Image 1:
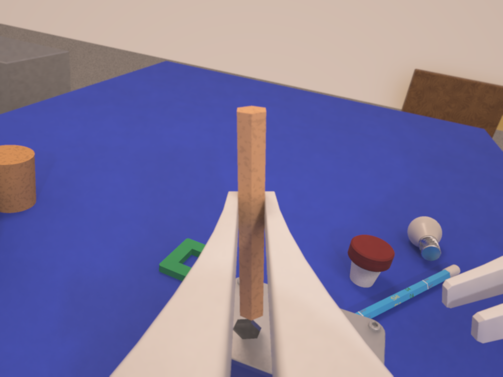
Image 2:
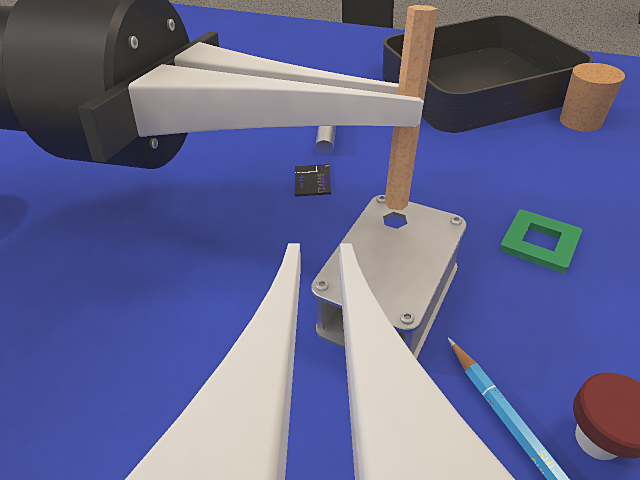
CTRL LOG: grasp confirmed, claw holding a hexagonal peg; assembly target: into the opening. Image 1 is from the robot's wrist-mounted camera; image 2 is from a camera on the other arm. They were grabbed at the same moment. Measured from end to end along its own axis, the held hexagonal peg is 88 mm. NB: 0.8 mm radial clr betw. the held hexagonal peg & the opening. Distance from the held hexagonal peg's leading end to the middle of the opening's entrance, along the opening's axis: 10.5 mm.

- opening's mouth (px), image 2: (395, 220)
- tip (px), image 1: (251, 311)
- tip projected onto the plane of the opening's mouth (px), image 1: (247, 328)
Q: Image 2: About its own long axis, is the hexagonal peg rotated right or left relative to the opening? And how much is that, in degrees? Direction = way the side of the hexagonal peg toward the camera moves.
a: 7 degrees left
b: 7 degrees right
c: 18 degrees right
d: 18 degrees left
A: c
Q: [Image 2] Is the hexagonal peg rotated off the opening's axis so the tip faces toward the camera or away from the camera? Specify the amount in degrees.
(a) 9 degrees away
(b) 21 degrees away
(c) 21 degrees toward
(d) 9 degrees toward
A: d
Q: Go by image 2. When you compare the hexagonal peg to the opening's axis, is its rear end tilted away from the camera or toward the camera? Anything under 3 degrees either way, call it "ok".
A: away
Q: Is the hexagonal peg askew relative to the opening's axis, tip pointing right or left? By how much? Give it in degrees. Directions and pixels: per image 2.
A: left, 3 degrees
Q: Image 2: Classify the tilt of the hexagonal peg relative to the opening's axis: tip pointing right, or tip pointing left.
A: left
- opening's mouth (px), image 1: (247, 328)
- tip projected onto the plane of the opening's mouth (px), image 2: (394, 220)
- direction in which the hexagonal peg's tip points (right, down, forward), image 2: [-0.02, 0.81, 0.59]
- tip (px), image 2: (396, 204)
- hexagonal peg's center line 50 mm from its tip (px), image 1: (251, 207)
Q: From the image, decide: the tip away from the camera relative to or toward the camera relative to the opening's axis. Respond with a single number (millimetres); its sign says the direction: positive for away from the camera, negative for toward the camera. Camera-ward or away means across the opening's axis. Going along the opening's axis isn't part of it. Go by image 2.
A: 0
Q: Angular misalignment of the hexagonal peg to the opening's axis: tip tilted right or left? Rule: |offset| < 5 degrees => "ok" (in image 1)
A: right
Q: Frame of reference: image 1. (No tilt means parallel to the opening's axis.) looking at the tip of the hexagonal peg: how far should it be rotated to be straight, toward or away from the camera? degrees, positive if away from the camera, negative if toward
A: +2°
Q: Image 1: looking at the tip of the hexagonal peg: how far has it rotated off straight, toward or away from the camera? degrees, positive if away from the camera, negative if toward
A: -2°
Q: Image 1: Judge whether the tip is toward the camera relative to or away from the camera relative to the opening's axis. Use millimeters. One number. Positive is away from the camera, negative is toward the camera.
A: 0
